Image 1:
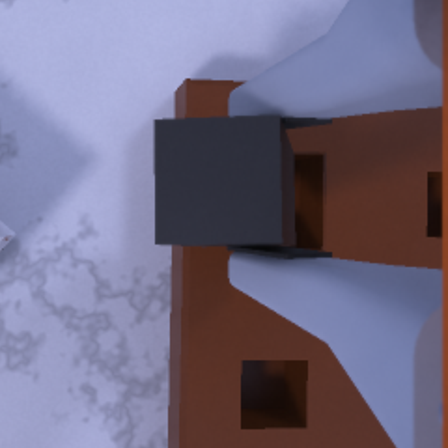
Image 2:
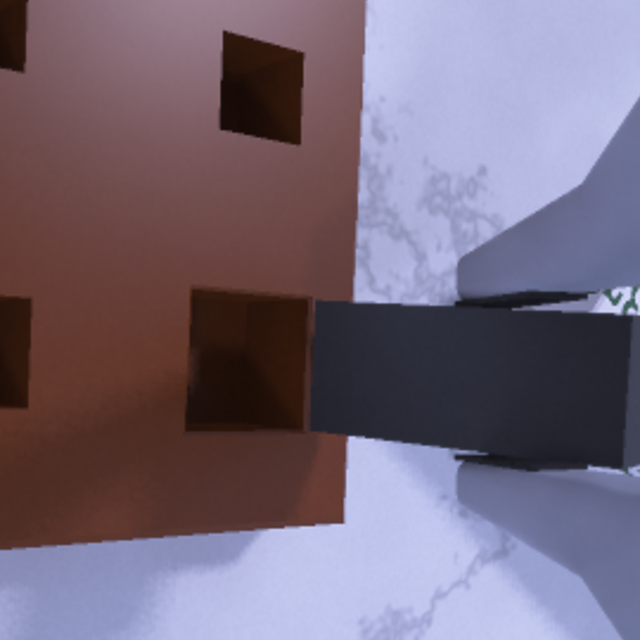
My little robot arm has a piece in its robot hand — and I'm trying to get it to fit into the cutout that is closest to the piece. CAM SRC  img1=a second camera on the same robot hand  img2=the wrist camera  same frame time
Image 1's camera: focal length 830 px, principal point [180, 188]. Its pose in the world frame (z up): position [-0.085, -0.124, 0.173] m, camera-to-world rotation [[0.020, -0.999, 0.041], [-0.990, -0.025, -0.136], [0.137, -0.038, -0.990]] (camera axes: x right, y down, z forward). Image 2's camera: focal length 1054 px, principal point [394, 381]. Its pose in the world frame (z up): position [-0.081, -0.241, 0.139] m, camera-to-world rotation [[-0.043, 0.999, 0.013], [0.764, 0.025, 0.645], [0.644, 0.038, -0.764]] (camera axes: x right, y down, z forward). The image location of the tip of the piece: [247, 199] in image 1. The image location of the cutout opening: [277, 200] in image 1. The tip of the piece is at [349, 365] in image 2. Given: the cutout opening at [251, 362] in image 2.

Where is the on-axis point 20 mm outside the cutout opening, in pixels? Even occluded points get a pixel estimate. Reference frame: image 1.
[307, 198]
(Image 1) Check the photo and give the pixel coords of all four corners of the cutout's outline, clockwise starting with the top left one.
[230, 151], [324, 154], [323, 249], [229, 248]
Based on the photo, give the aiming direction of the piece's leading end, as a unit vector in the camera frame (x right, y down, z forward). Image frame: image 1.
[0.18, 0.08, 0.98]
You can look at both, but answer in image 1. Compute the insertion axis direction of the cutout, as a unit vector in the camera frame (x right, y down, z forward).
[-0.14, 0.04, 0.99]
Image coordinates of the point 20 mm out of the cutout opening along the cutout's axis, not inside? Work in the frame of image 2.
[340, 366]
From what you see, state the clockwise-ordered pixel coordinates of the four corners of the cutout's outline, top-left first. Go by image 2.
[193, 288], [310, 299], [304, 430], [187, 431]
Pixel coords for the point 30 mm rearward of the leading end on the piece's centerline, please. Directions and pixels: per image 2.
[559, 382]
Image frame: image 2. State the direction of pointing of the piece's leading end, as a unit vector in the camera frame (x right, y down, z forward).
[-0.85, -0.08, 0.53]
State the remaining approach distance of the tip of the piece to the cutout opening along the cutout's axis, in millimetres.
11 mm
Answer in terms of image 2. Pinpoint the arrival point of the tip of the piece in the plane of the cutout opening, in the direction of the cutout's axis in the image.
[301, 363]
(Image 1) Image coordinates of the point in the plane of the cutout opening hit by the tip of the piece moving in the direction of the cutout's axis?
[235, 201]
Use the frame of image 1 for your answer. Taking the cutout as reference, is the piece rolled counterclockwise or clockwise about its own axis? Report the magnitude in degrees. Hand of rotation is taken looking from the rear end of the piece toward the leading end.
counterclockwise, 1.7 degrees
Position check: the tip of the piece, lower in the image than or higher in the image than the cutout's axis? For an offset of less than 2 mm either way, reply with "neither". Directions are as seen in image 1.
neither
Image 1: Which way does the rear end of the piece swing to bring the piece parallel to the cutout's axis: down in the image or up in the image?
down
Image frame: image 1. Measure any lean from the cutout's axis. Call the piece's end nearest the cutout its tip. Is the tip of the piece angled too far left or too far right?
Too far right
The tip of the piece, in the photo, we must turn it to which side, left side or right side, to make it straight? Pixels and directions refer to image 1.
left
